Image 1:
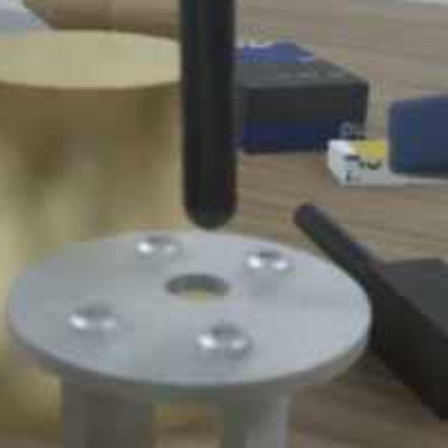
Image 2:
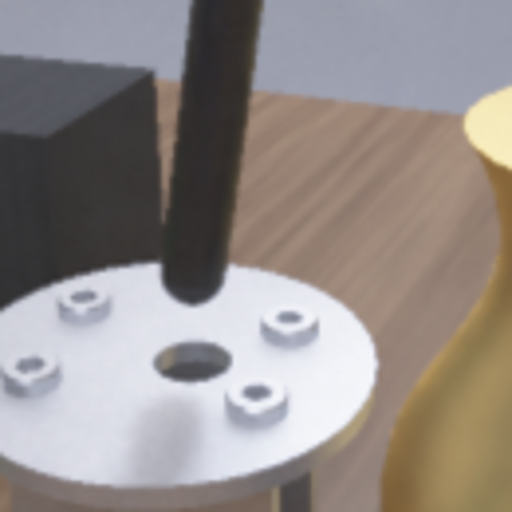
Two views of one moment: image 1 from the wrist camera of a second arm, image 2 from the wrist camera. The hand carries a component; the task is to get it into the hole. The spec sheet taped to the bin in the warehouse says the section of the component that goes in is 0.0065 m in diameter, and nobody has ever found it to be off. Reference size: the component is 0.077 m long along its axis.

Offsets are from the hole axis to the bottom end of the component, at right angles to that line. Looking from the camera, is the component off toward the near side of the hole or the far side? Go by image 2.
Near side
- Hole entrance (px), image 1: (197, 286)
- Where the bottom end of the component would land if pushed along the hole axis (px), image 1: (207, 287)
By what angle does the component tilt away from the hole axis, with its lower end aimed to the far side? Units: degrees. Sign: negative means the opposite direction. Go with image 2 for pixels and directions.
-3
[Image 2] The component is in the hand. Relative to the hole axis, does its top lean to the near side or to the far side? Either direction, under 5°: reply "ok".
ok
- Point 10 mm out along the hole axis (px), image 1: (200, 207)
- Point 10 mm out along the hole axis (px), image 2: (188, 271)
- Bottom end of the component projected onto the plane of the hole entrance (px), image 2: (192, 367)
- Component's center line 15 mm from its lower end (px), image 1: (208, 100)
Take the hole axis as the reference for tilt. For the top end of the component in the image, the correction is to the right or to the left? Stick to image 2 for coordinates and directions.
left
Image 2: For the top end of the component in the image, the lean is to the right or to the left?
right
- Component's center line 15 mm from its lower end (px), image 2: (207, 156)
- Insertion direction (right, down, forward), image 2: [0.04, 0.93, 0.36]
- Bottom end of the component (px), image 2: (189, 302)
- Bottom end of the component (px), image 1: (210, 230)
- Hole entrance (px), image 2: (192, 361)
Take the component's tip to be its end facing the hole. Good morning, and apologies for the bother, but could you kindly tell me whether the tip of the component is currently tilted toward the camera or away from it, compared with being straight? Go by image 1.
Toward
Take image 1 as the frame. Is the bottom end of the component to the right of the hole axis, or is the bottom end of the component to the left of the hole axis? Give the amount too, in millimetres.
1.2 mm right
